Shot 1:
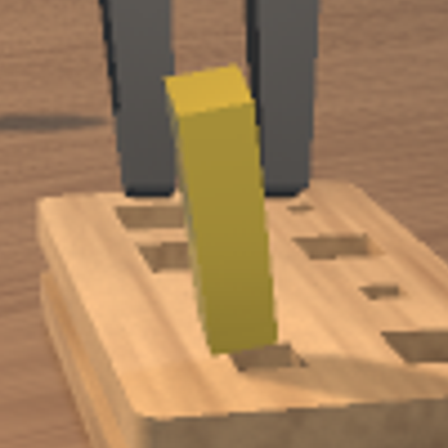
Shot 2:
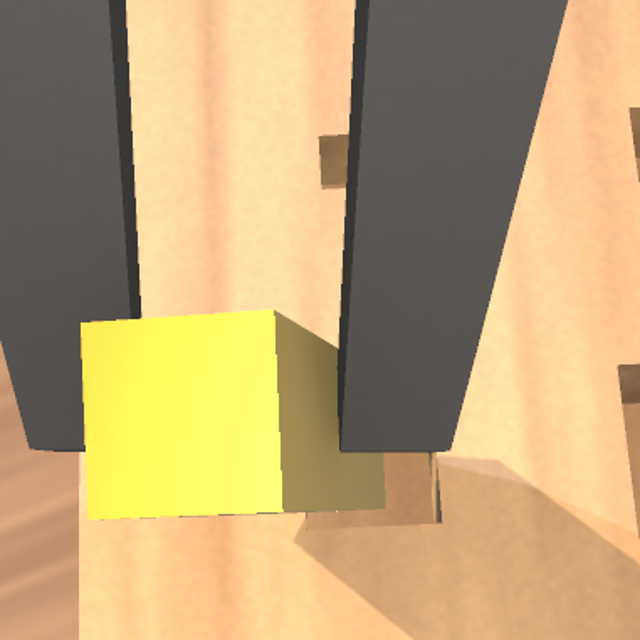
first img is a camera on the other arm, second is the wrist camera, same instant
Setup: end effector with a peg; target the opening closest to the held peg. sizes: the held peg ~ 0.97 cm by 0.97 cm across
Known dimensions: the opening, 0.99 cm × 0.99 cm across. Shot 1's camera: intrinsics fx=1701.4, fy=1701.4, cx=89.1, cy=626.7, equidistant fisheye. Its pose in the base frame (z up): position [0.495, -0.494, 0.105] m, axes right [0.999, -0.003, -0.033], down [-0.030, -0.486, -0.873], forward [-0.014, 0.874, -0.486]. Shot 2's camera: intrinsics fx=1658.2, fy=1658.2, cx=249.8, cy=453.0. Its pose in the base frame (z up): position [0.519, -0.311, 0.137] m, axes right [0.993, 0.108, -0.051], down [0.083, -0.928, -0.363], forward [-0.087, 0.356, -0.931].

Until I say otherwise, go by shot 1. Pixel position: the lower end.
(237, 328)
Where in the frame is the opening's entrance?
(265, 356)
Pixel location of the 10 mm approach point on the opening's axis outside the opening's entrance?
(265, 289)
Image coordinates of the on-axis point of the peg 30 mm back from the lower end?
(216, 151)
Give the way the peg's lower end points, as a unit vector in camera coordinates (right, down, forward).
[0.15, 0.64, 0.75]
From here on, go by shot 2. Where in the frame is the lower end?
(315, 444)
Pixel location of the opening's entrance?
(370, 463)
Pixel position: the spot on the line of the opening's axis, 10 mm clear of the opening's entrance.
(372, 411)
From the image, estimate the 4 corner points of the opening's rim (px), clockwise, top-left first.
(300, 405), (432, 398), (442, 523), (306, 529)
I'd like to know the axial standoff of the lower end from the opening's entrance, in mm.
4.6 mm
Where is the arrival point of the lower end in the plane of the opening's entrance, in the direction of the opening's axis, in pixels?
(316, 467)
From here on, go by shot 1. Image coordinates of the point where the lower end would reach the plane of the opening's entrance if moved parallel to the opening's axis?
(237, 359)
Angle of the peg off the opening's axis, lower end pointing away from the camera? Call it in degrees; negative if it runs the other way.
20.7
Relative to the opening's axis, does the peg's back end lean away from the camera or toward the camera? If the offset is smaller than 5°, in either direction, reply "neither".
Toward
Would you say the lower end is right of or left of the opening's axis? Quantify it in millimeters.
Left, 3.9 mm
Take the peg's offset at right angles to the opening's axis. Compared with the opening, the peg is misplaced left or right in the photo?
Left
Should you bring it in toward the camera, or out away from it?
Out away from it
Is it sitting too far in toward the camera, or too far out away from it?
Too far in toward the camera
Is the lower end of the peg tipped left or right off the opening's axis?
Right
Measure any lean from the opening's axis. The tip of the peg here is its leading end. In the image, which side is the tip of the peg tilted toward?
Right
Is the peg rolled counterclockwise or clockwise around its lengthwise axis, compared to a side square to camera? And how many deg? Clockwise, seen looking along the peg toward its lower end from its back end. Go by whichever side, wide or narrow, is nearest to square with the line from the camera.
Unclear from this view: somewhere between 1.0° clockwise and 30.0° counterclockwise. I'd look again from closer, or from another side.
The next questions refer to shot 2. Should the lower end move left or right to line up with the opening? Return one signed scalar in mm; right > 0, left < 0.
4.0
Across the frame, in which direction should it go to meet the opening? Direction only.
right
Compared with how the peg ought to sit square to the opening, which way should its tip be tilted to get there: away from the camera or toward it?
Toward it
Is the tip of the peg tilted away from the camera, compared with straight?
Yes
